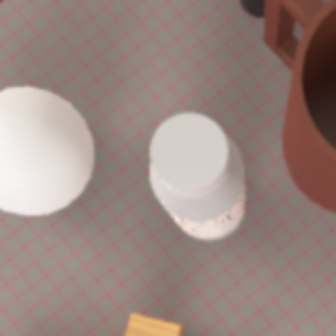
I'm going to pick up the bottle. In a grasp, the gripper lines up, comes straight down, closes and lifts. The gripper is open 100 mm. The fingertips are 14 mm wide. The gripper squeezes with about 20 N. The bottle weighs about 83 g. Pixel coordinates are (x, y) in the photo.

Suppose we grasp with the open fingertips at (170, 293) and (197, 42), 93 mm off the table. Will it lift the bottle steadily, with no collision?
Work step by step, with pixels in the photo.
Way in: clear.
The fingers overlap it by 22 mm from their tips.
Width at the pads: 28 mm
Once gripped, the pads press on it about 10° from head-on.
Weight: about 83 g
Center of mass: (202, 185), 4 mm horizontally from the middle of where it's gripped
The pads can hold that.
Answer: Yes
